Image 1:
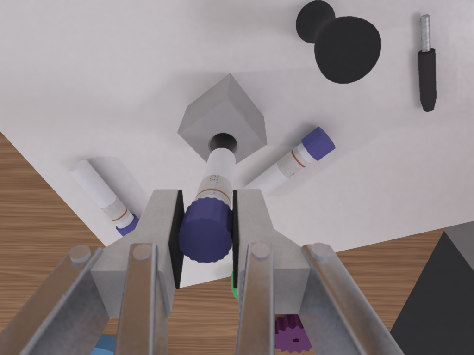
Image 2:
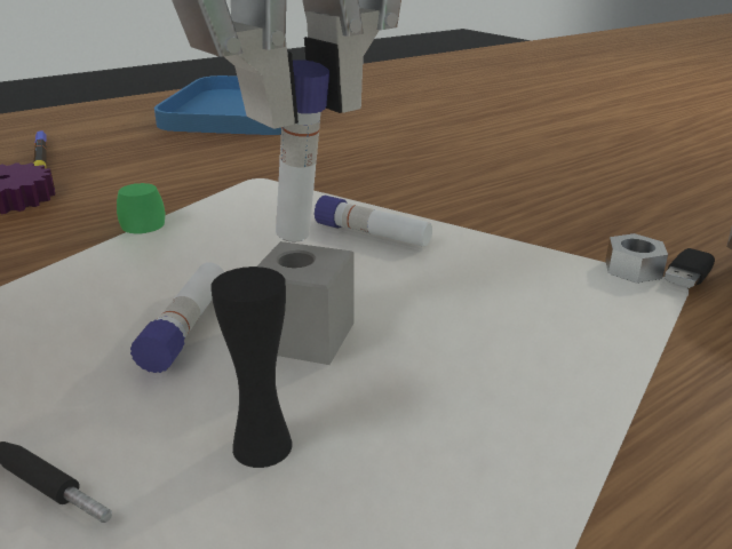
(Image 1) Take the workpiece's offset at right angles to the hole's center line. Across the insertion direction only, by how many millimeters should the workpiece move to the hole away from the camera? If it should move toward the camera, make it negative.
-2.1 mm
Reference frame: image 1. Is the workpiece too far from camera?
Yes
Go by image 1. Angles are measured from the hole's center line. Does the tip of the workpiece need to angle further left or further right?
Further left
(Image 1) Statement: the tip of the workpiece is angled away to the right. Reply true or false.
true
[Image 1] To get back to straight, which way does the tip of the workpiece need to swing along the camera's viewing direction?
Toward the camera
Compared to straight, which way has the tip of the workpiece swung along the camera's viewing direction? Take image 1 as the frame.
Away from the camera
